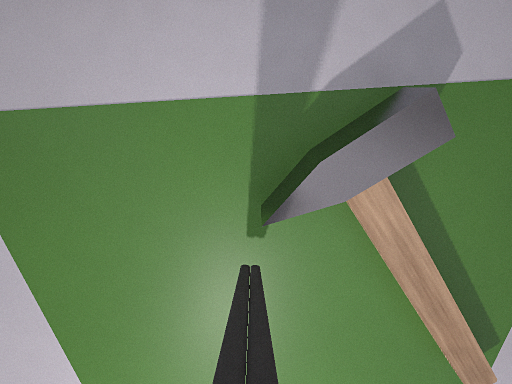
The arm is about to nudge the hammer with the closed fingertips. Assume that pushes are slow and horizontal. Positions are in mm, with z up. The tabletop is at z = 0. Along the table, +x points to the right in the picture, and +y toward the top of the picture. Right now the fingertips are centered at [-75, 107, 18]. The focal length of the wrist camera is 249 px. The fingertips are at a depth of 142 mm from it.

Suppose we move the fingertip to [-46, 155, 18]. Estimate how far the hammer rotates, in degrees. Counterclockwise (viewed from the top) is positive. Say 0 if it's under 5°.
-15

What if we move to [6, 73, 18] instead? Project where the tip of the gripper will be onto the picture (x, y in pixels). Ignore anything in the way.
[379, 319]

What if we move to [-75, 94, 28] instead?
[249, 306]
